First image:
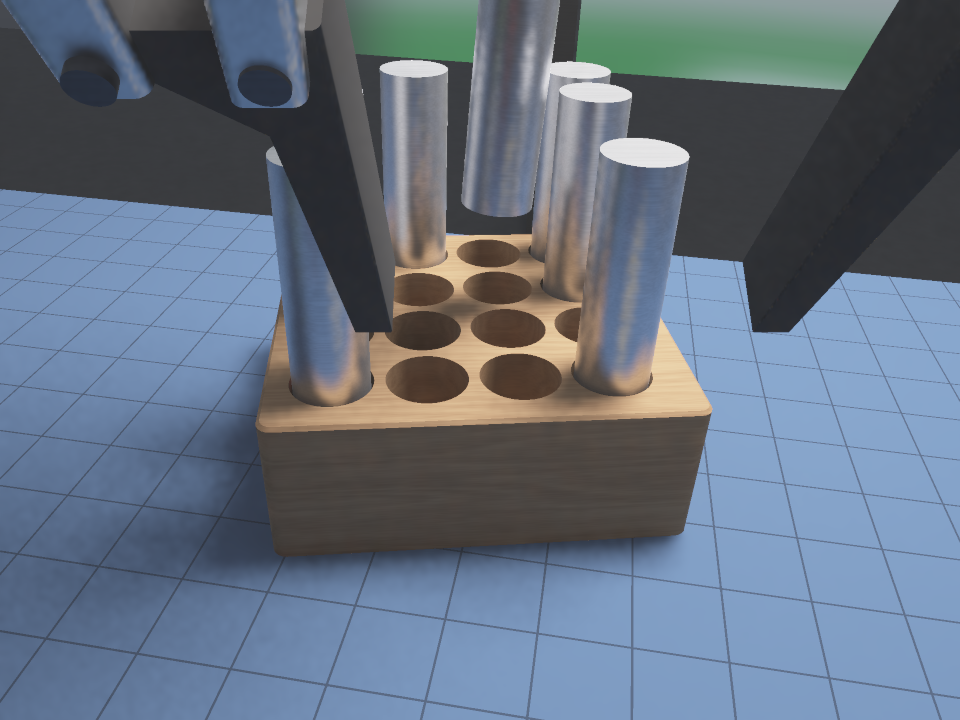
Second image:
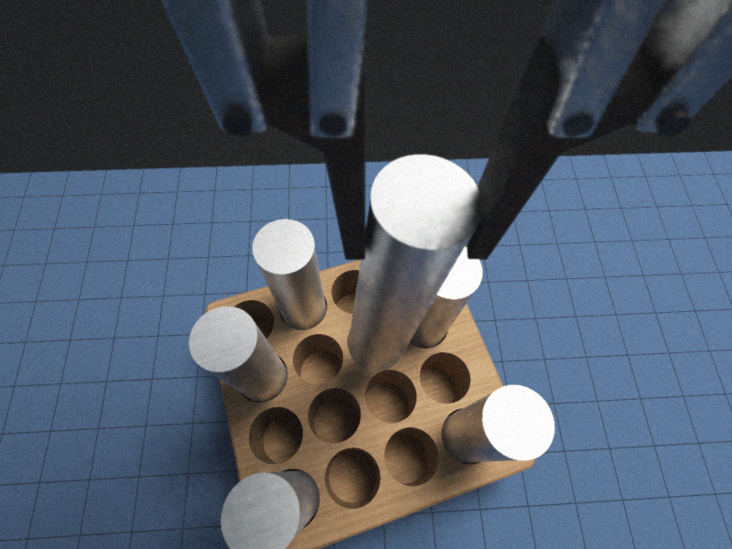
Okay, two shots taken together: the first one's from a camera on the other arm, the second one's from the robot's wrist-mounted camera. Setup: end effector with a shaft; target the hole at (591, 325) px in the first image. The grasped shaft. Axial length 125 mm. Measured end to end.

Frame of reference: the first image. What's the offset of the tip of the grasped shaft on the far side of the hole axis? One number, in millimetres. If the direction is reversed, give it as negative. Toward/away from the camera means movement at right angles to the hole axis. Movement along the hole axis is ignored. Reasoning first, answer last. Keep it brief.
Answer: The first image: leading end at (496, 203), hole at (591, 325)
The second image: leading end at (375, 344), hole at (445, 377)
Let g be the gap along the axis, d the offset away from the first image's camera, and s the offset to the right in the first image
s ≈ -41.1 mm
In the first image it looks 42.6 mm out along the axis: 0.86 g + 0.5 d + 0.04 s = 42.6
In the second image it looks -34.7 mm across the axis (down is positive): -0.8 d + 0.59 s = -34.7
Solving: g = 43.9 mm, d = 13.1 mm
Answer: 13.1
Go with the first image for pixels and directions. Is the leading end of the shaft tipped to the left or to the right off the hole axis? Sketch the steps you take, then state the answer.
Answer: Leading end at (496, 203)
50 mm back along its center line: (511, 69)
If it were straight, that would be at (503, 69)
The difference has a component of 8.3 px to the right
At about 2.83 px/mm, that's 8.3 / 2.83 = 2.9 mm
Its rear end leans asin(2.9 / 50) = 3° that way, so its leading end points to the left
Answer: Left
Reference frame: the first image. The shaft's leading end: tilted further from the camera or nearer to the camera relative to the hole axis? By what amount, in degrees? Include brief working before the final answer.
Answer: If it were straight, the shaft would be seen about 68° from end-on
It's seen about 69° from end-on
Its rear end leans 69 - 68 = 1° further from the camera, so its leading end points nearer to the camera
Answer: Nearer, 1°
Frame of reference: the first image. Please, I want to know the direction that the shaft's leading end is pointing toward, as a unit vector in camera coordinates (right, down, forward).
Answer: [-0.09, 0.84, 0.53]
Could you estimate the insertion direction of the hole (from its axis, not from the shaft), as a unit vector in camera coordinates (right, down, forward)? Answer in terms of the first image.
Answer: [-0.03, 0.84, 0.55]
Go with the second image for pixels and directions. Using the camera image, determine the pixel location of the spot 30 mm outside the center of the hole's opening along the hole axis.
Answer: (455, 366)
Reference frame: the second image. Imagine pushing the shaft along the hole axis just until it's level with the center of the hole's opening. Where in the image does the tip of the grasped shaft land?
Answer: (372, 363)
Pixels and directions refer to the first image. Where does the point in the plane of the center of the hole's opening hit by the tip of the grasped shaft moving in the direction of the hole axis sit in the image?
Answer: (491, 301)
